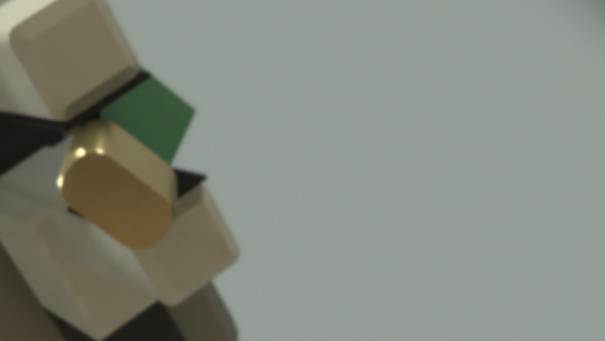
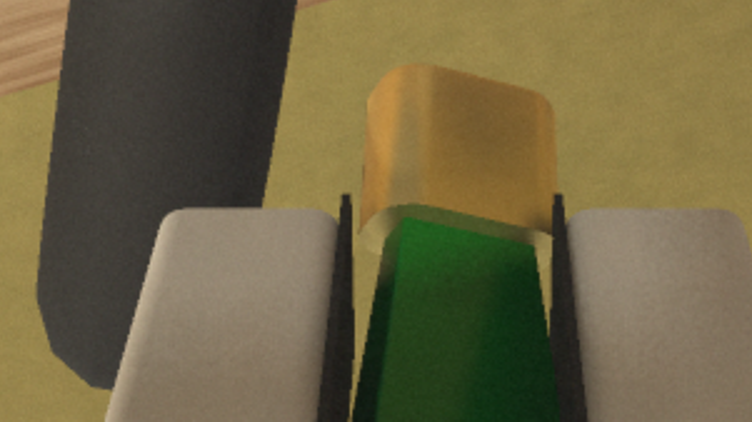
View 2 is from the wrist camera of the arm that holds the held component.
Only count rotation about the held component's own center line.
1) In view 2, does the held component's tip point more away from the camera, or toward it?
Away
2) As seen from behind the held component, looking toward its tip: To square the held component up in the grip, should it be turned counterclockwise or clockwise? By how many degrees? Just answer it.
Counterclockwise, 24°
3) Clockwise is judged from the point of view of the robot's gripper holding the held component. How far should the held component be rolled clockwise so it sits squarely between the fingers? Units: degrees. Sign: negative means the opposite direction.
-24
